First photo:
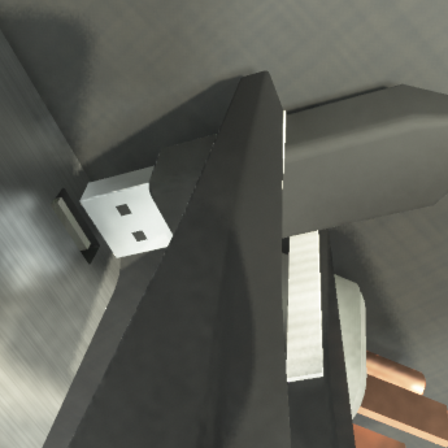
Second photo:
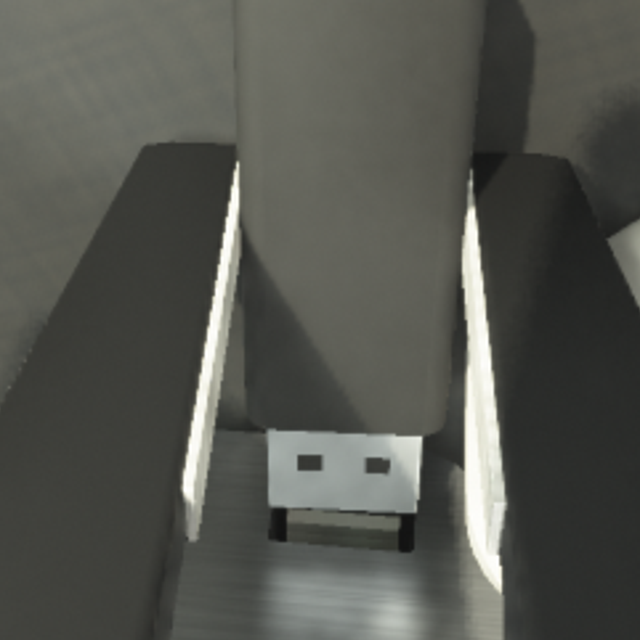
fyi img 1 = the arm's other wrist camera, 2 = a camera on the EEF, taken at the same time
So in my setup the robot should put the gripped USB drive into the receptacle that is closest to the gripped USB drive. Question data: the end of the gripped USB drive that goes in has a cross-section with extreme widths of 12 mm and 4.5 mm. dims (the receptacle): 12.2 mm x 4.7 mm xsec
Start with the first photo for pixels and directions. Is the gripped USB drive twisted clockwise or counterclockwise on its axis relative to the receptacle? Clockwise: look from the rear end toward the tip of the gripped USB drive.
Counterclockwise
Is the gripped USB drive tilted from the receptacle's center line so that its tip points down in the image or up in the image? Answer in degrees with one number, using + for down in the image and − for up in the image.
1.2
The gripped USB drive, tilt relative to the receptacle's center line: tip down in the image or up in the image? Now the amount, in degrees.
Down, 1.2°
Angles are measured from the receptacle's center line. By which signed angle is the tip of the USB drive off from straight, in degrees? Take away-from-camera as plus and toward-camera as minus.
-3.3°
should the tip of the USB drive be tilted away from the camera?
yes
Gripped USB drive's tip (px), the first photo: (101, 221)
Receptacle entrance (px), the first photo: (76, 226)
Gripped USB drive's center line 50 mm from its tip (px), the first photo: (433, 140)
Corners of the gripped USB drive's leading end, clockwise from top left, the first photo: (87, 182), (123, 239), (116, 259), (78, 201)
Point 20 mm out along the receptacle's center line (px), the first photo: (193, 201)
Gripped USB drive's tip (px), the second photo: (343, 489)
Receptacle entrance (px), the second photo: (342, 522)
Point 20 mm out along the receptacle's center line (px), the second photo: (342, 362)
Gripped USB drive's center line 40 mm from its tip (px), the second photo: (356, 74)
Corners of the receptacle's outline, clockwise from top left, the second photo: (274, 493), (415, 505), (413, 553), (267, 540)
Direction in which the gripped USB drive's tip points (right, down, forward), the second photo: [0.00, 0.83, 0.56]
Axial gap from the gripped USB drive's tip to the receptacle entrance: 4.5 mm
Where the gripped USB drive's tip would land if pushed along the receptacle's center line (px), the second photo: (342, 522)
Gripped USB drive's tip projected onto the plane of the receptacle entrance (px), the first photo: (76, 226)
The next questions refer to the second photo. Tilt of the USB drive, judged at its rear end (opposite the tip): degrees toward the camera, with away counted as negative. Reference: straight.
-3.4°
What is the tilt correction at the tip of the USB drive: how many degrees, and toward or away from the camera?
3.4° away from the camera
